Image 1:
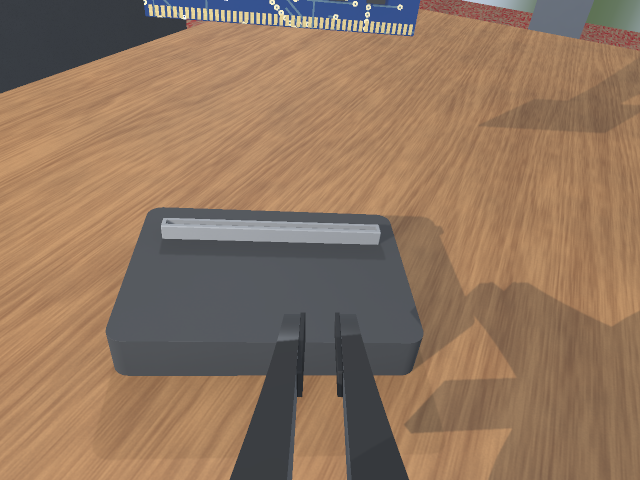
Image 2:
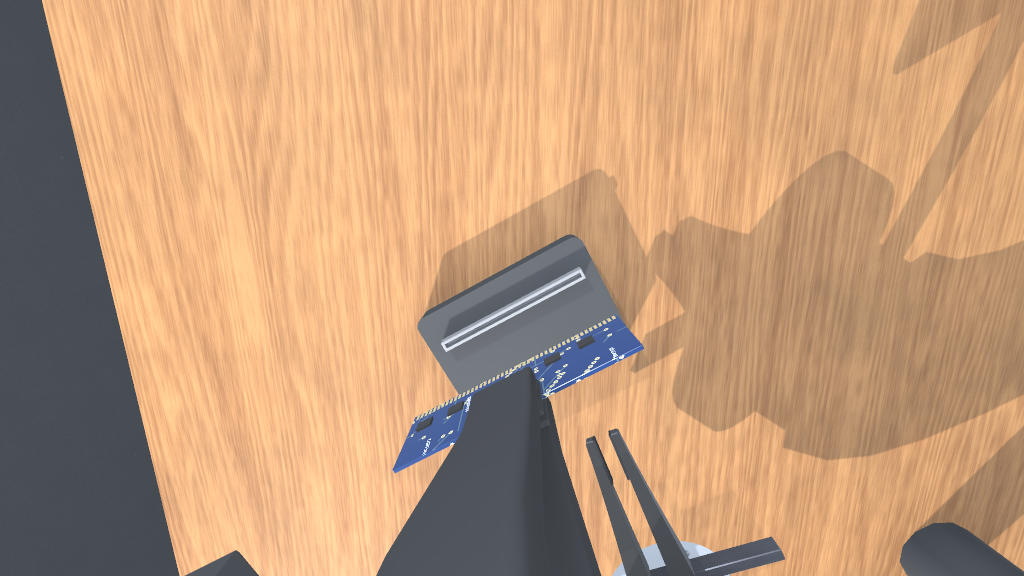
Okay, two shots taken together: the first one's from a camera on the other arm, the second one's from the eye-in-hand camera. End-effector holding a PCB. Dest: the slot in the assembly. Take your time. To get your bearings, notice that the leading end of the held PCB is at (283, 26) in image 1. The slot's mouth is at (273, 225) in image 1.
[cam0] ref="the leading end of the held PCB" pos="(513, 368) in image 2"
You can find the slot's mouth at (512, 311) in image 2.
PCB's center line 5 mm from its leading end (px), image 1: (283, 11)
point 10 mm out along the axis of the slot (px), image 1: (274, 206)
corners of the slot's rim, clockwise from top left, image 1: (169, 219), (373, 226), (374, 230), (168, 223)
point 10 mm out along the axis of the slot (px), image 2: (512, 316)
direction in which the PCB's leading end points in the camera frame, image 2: [0.00, -0.22, 0.98]
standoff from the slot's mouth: 86 mm
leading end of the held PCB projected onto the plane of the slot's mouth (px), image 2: (513, 310)
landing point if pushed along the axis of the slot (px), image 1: (275, 225)

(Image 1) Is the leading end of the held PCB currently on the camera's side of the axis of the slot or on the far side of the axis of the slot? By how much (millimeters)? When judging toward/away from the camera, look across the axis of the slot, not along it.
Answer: 0 mm

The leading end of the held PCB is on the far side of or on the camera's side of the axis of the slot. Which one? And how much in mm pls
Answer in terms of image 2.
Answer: 0 mm
